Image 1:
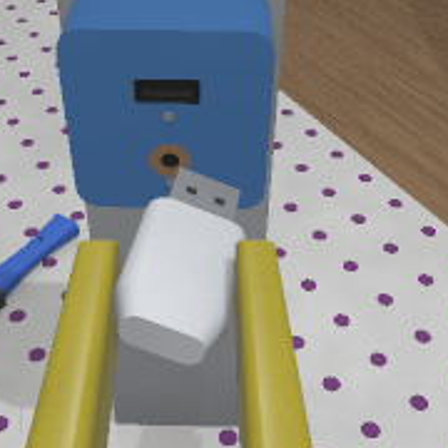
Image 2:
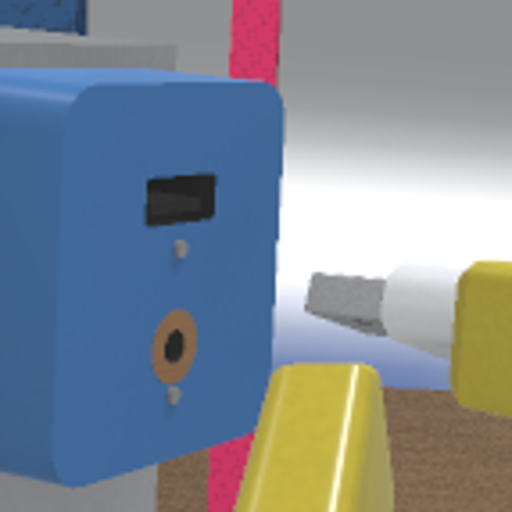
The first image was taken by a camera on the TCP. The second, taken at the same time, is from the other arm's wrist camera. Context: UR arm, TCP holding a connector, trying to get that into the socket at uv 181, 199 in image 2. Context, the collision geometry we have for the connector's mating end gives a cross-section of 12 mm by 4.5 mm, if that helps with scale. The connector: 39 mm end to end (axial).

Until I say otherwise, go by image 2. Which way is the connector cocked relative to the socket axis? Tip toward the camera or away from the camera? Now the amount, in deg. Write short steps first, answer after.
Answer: If it were straight, the connector would be seen about 60° from end-on
It's seen about 51° from end-on
Its tail end leans 60 - 51 = 9° toward the camera, so its tip points away from the camera
So: away, 9°
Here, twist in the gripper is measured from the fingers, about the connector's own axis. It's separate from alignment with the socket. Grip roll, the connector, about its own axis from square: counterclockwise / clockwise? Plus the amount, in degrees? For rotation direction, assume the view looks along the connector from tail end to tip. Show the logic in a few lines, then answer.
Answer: Across its tip, its midline runs from (335, 323) to (344, 284)
Square in the fingers, that would run from (339, 323) to (339, 283)
So it's rolled about 19° clockwise
So: clockwise, 19°
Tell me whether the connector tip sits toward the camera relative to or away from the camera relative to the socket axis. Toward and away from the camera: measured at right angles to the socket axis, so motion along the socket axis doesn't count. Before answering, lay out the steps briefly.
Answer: Image 2: tip at (339, 303), socket at (181, 199)
Image 1: tip at (206, 187), socket at (167, 91)
Let g be the gap along the axis, d the offset away from image 2's camera, and s the offset downward in image 2
s ≈ 8.8 mm
In image 2 it looks 18.5 mm out along the axis: 0.82 g + 0.57 d - 0.01 s = 18.5
In image 1 it looks 9.3 mm across the axis (right is positive): 1.0 d - 0.04 s = 9.3
Solving: g = 16.0 mm, d = 9.7 mm
So: away
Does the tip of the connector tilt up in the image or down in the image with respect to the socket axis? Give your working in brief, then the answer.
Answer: Tip at (339, 303)
10 mm back along its center line: (412, 311)
If it were straight, that would be at (419, 316)
The difference has a component of 4.4 px up in the image
At about 9.2 px/mm, that's 4.4 / 9.2 = 0.5 mm
Its tail end leans asin(0.5 / 10) = 3° that way, so its tip points down in the image
So: down
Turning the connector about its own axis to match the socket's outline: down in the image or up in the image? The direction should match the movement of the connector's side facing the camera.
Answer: down
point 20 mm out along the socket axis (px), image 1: (159, 154)
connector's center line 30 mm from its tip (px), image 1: (174, 298)
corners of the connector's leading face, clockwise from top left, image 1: (180, 165), (241, 189), (232, 207), (172, 184)
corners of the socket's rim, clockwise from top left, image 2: (147, 178), (216, 172), (214, 219), (144, 228)
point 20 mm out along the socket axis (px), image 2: (339, 221)
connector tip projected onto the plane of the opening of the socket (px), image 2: (218, 284)
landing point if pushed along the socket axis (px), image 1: (208, 136)
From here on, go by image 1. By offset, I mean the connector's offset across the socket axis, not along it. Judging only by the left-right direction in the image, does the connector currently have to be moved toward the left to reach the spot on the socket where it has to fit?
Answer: Yes
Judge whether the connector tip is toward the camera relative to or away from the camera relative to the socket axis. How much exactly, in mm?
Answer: away, 9.6 mm
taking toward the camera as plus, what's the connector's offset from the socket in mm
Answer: -9.6 mm
